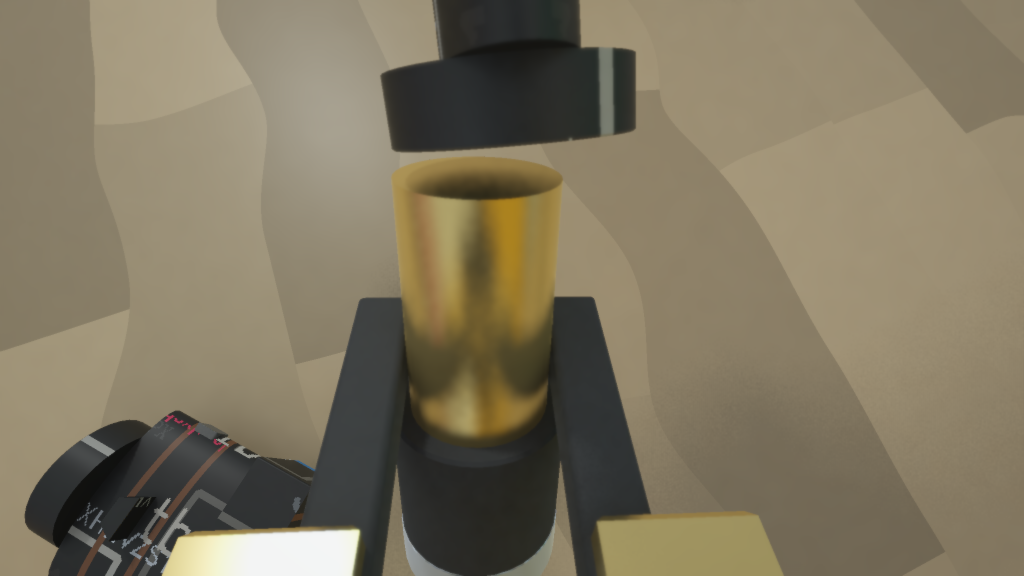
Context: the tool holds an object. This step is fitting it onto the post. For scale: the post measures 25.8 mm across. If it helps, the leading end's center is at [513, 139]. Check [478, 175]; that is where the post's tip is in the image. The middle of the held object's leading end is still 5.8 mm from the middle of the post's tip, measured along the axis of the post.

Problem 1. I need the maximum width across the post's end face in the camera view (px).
171 px
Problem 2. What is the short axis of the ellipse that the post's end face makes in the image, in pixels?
43 px
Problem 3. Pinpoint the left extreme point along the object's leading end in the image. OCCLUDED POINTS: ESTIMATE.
[394, 149]
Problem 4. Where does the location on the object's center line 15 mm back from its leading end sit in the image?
[503, 22]
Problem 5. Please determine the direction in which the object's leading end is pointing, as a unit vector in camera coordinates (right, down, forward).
[0.08, 0.94, 0.33]
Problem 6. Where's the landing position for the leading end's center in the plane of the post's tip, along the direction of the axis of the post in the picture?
[512, 179]
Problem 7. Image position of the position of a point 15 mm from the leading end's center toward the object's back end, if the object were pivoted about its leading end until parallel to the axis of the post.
[516, 20]
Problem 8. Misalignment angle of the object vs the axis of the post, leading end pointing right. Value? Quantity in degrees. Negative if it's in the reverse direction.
6
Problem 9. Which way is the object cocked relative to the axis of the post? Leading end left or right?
Right
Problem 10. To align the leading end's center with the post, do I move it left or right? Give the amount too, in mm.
Left, 5.1 mm
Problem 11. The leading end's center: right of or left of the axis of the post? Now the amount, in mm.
Right, 5.1 mm
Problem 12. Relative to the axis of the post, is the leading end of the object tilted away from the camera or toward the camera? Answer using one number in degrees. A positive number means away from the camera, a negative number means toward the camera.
-8
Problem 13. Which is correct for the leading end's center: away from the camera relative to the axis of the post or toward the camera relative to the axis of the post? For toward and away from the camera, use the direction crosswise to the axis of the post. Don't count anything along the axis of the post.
Toward
